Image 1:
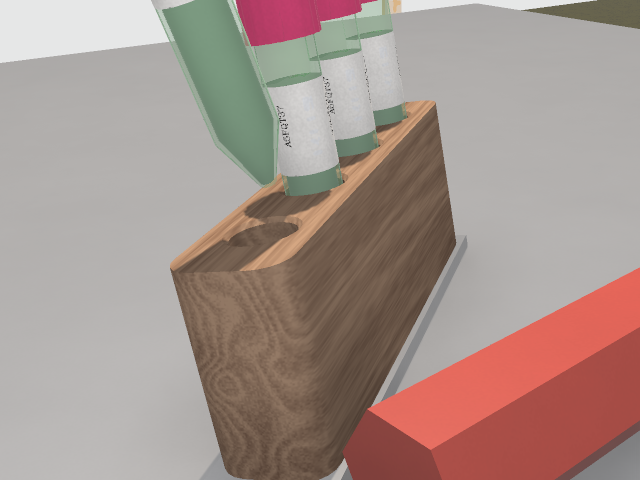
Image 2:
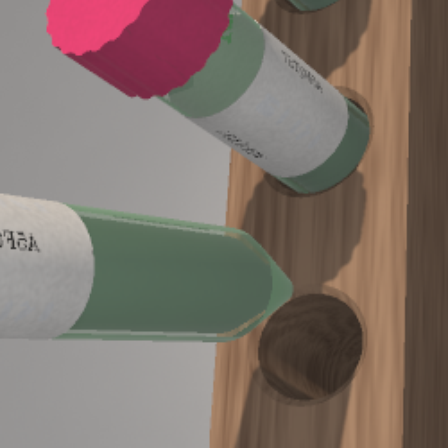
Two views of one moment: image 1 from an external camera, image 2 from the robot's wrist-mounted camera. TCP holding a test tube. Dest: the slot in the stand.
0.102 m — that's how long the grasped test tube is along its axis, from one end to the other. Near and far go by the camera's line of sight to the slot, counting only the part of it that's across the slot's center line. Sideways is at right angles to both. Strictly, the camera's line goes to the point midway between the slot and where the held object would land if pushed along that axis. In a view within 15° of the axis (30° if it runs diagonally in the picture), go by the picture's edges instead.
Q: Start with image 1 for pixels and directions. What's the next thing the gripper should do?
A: Swing the test tube's tail end 9° right and 10° away from the camera, pivoting on its tip. Shift the test tube 4.1 mm left and 4.9 mm towards the camera. Then guide it straight in.
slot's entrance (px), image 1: [262, 230]
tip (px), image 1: [268, 183]
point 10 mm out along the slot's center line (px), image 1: [253, 193]
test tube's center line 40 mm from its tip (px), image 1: [207, 36]
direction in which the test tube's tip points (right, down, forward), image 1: [0.32, 0.81, 0.50]
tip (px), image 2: [280, 289]
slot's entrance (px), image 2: [304, 344]
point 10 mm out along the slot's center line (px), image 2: [271, 328]
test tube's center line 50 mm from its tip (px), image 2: [46, 270]
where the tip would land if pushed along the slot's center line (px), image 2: [313, 307]
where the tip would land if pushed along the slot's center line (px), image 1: [276, 221]
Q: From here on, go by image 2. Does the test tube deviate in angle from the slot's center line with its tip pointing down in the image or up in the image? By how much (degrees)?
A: up, 13°
